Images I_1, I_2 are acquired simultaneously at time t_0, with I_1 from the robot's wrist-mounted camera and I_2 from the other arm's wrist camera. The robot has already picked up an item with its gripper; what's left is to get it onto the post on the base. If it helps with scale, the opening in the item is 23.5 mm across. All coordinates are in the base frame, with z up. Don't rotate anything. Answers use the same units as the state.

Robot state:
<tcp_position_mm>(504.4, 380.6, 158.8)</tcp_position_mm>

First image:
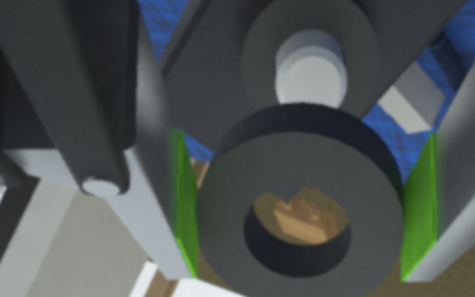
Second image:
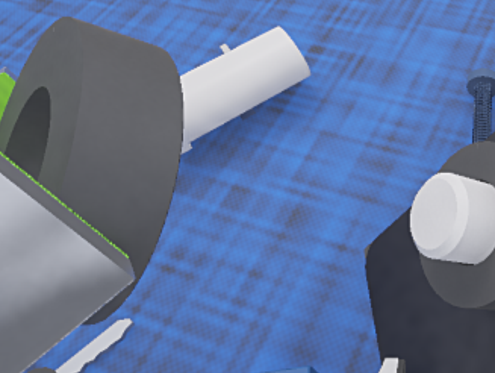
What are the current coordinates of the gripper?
(504.4, 380.6, 158.8)

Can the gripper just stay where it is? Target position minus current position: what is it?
(0.0, 0.0, 0.0)
